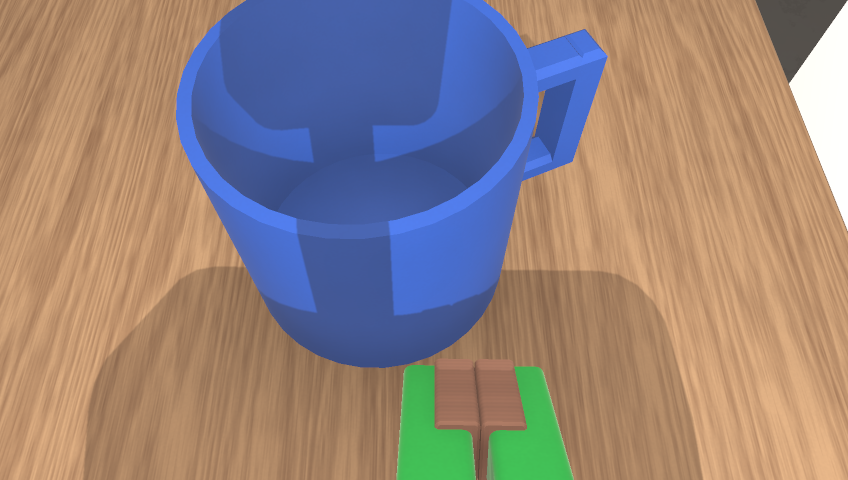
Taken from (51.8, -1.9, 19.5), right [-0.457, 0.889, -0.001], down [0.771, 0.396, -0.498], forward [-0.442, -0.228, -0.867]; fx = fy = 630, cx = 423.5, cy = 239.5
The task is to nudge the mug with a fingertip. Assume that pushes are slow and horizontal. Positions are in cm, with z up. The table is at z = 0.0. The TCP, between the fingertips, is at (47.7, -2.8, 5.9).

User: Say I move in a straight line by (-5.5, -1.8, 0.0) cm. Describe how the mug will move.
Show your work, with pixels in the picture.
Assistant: The push goes from (472, 389) to (497, 173).
In the picture, it goes mostly up.
The center of mass is at (390, 189). Projected to the push's height, it's at (385, 137).
The push's line passes right of the center of mass.
Pushing up, right of the center of mass, turns it counterclockwise.
Answer: It slides, and turns counterclockwise by about 20° (seen from above).
